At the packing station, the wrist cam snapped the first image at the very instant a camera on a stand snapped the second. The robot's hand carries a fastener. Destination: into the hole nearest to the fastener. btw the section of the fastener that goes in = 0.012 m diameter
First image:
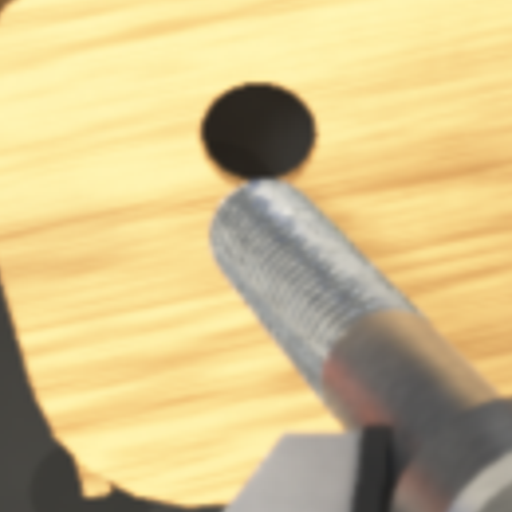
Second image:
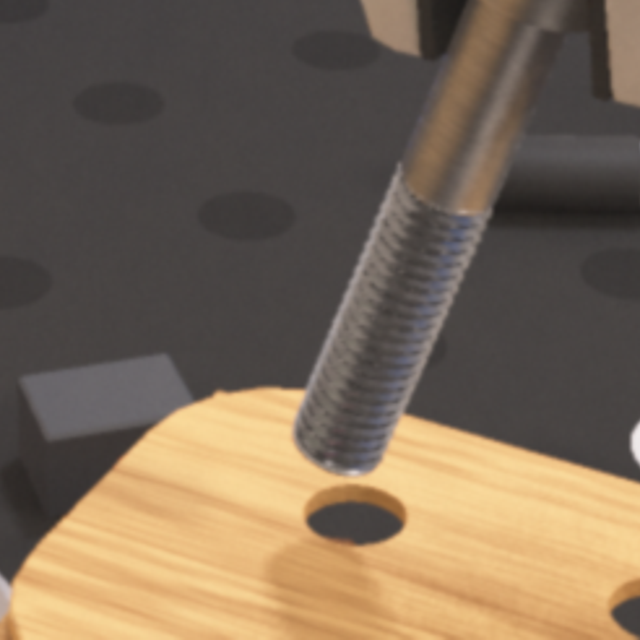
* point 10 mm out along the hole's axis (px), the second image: (358, 447)
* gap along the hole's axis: 13.3 mm
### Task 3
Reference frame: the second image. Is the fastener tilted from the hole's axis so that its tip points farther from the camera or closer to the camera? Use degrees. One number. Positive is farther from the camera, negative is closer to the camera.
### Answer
5
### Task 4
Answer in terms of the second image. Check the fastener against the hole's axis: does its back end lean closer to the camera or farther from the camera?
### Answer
closer
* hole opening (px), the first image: (258, 136)
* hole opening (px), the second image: (355, 514)
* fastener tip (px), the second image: (335, 445)
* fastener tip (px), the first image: (260, 230)
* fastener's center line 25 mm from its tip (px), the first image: (330, 310)
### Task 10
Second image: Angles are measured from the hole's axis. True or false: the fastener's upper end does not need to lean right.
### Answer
true
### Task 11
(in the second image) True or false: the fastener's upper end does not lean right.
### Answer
false
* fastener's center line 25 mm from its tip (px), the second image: (402, 289)
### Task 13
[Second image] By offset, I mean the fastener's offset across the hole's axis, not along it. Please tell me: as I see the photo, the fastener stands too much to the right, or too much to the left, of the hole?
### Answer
Too much to the left
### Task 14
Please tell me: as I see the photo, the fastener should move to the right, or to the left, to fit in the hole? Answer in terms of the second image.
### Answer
To the right
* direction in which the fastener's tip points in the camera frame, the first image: [-0.38, -0.20, 0.90]
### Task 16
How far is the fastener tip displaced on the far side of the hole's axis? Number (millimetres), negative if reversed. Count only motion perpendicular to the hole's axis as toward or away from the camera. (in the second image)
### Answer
-4.7
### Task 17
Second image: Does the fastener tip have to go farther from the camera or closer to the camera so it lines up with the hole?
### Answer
farther
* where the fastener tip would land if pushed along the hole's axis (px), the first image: (263, 181)
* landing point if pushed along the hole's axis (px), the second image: (331, 535)
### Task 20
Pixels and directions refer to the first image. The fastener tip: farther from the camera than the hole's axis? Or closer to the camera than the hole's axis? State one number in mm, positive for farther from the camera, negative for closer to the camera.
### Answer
5.4
